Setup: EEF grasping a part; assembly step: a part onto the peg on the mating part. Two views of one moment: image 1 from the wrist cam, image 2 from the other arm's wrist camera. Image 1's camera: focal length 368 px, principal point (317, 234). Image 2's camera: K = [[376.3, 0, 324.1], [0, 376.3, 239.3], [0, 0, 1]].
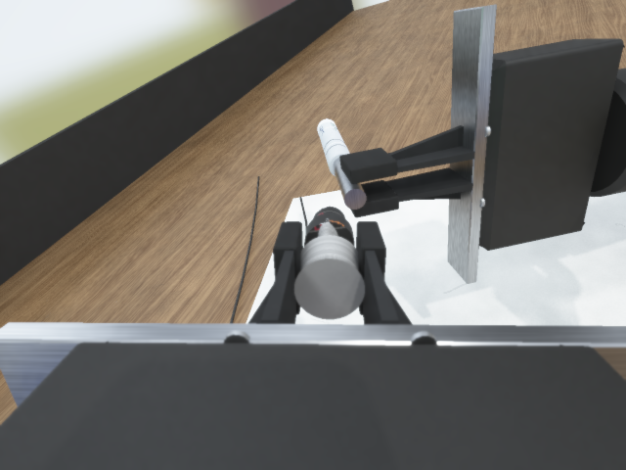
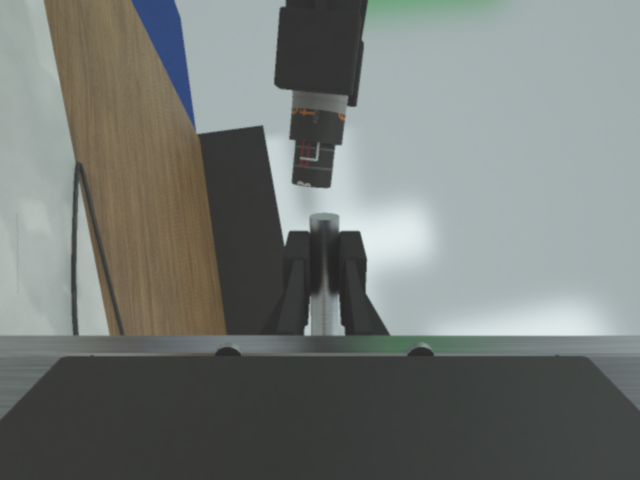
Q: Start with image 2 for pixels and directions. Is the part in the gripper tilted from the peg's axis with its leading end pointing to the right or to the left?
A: Left
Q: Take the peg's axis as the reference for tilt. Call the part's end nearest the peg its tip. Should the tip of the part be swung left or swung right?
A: It should be swung right.
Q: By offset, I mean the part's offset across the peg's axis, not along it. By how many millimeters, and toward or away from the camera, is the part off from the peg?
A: 12.9 mm away from the camera.
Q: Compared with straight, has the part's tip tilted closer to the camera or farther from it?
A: Closer to the camera.
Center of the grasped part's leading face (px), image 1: (329, 221)
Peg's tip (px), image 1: (355, 199)
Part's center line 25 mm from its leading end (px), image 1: (329, 246)
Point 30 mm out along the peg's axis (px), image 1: (368, 231)
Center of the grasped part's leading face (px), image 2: (311, 185)
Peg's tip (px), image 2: (324, 216)
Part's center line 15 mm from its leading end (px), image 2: (315, 141)
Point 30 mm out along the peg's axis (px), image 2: (324, 119)
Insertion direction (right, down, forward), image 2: [0.00, 0.95, 0.30]
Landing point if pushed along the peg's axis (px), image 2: (311, 207)
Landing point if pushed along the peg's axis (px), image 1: (327, 213)
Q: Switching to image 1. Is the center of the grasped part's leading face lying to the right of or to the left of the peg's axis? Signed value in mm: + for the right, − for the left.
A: -13.4
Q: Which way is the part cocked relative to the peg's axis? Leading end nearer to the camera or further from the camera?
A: Further
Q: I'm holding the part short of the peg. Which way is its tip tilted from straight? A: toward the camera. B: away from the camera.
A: B
